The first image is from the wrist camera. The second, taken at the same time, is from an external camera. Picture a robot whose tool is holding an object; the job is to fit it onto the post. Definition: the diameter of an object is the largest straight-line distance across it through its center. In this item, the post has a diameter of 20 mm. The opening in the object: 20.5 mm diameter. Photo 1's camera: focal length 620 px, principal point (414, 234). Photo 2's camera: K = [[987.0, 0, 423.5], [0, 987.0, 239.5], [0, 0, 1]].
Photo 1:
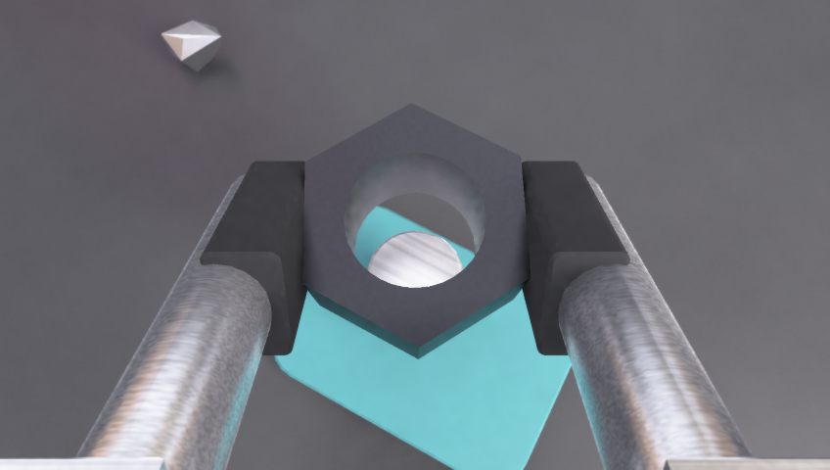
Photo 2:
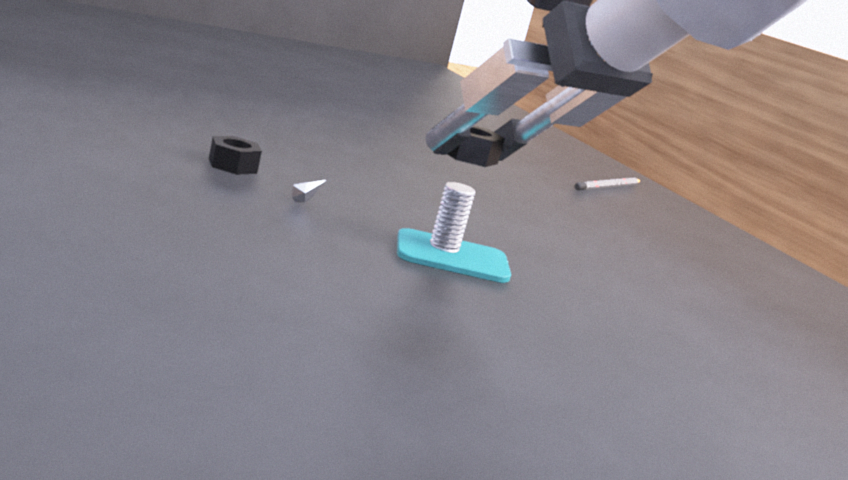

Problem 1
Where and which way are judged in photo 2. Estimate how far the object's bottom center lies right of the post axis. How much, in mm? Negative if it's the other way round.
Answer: 0

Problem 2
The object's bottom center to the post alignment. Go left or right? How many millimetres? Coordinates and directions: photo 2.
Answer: 0 mm

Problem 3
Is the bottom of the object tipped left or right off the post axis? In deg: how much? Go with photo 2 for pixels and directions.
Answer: 0°

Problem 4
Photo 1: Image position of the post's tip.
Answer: (414, 275)

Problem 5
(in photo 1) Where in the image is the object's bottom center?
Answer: (414, 249)

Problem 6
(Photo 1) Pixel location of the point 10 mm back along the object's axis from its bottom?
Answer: (414, 232)

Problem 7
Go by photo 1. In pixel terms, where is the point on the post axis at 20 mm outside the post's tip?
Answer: (414, 249)

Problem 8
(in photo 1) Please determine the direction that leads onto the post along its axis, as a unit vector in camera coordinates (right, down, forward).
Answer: [0.00, 0.29, 0.96]

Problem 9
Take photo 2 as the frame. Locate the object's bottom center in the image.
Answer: (468, 157)

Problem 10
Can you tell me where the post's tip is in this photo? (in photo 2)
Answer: (460, 187)

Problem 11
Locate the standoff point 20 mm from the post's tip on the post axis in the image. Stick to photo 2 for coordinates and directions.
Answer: (468, 157)

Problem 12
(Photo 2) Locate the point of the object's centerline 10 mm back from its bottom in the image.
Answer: (473, 142)

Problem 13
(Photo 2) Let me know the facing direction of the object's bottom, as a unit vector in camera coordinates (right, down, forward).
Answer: [-0.25, 0.92, 0.31]

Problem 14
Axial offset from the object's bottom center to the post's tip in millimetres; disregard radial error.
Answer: 20 mm

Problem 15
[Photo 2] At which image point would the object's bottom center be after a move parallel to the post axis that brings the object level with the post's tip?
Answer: (460, 187)

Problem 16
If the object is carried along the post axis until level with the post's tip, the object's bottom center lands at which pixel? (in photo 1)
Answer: (415, 275)
